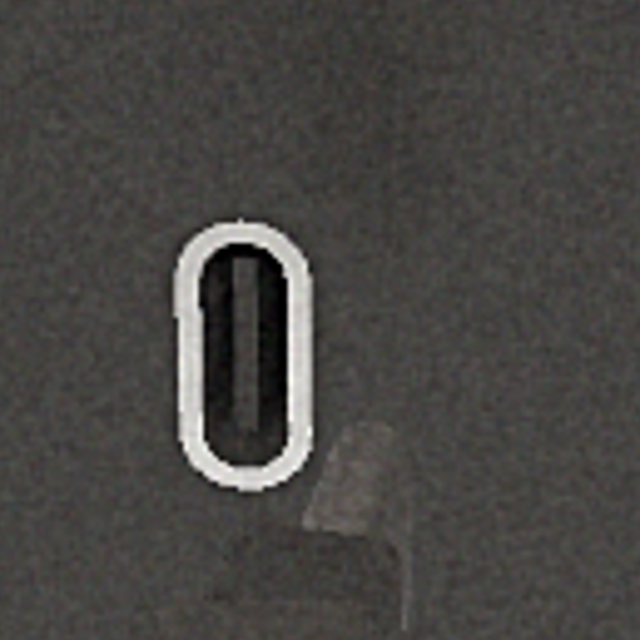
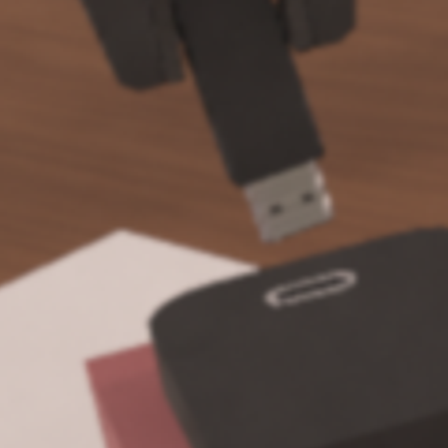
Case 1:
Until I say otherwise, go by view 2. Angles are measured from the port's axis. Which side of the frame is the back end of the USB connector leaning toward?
Left
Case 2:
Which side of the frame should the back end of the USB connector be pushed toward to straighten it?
Right
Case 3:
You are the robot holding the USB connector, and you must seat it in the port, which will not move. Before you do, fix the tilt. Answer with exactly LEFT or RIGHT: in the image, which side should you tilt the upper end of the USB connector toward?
RIGHT
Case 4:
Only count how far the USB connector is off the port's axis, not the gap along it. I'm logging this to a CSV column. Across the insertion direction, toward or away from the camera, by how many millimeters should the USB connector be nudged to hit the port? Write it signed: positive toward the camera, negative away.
-5.0
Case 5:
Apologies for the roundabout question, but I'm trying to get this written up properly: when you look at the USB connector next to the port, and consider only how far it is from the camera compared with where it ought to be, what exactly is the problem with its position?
It's too close to the camera
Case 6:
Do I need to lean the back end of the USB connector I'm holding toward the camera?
Yes.
